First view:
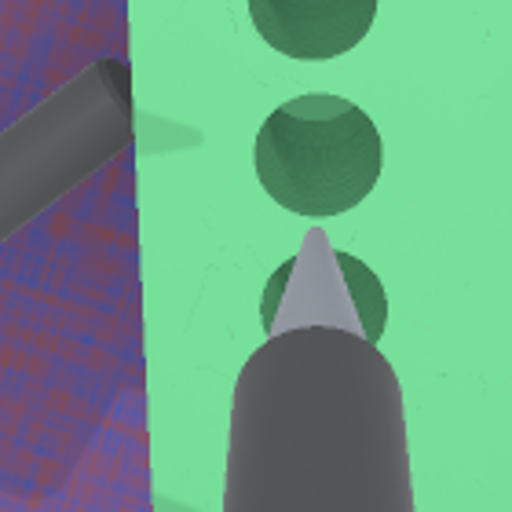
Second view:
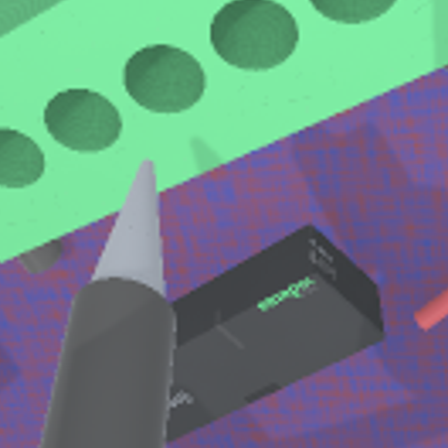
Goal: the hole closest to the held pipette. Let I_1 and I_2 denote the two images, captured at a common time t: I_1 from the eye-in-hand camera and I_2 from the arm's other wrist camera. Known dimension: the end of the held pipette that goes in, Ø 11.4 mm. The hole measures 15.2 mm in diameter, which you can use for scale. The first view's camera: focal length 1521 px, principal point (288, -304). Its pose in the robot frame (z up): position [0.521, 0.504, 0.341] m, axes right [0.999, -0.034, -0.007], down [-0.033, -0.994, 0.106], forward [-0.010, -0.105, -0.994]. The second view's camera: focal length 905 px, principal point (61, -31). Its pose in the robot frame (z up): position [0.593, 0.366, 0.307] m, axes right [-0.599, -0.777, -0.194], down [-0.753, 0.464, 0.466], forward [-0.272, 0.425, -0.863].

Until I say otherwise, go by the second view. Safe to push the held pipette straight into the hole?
Yes. It's lined up and straight, so slide it straight in.
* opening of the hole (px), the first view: (318, 155)
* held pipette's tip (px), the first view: (316, 237)
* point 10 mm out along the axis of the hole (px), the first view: (319, 192)
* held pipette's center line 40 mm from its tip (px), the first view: (318, 477)
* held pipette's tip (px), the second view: (147, 165)
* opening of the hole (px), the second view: (163, 80)
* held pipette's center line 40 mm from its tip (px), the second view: (113, 376)
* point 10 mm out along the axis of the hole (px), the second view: (158, 112)
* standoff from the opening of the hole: 22.8 mm
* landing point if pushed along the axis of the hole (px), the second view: (161, 84)
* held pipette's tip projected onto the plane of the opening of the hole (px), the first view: (313, 148)
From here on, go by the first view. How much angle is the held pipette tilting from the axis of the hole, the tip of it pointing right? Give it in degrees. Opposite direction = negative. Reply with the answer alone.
0
